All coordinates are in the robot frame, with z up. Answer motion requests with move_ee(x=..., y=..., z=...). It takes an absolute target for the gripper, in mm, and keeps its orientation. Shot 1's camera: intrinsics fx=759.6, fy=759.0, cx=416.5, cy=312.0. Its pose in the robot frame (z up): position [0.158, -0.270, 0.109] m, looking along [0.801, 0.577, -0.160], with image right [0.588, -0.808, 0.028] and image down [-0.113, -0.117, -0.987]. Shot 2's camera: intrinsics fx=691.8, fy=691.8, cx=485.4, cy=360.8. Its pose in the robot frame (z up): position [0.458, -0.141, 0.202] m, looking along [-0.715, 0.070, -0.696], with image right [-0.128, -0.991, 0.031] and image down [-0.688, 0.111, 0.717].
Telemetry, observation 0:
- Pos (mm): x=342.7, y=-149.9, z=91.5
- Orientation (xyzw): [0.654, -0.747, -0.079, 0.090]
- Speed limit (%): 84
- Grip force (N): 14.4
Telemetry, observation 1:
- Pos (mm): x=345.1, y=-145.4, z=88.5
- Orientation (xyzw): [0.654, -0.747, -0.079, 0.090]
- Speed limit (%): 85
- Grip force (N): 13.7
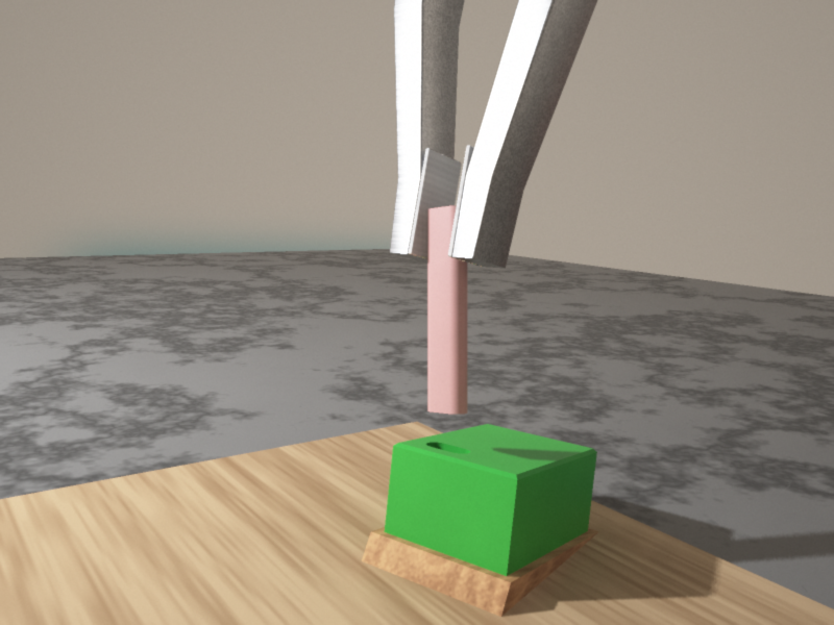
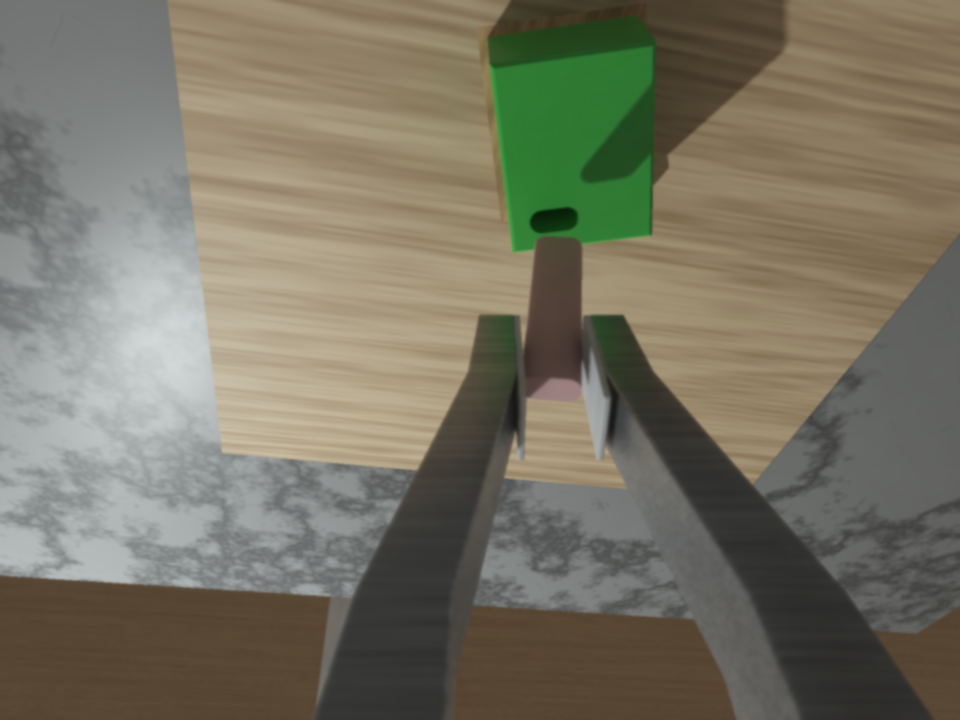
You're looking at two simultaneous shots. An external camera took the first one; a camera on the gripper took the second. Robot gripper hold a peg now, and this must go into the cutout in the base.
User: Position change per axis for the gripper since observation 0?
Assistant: x=2.4, y=4.5, z=-3.0
